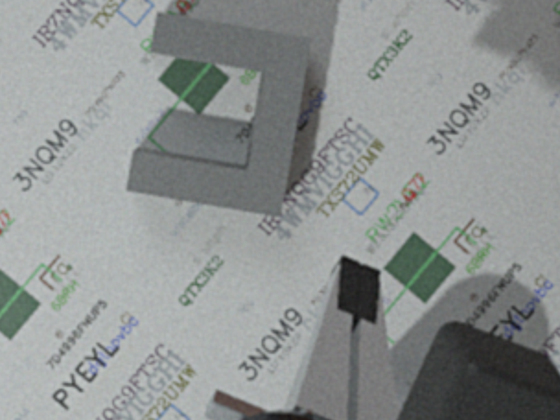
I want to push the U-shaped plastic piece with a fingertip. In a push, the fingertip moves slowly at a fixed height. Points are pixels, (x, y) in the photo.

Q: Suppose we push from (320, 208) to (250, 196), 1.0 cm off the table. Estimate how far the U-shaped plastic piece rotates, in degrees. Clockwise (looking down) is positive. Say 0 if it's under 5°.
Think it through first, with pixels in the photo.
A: In the photo, it goes mostly left.
The center of mass is at (231, 115).
The push's line passes below the center of mass.
Pushing left, below the center of mass, turns it clockwise.
Answer: 18
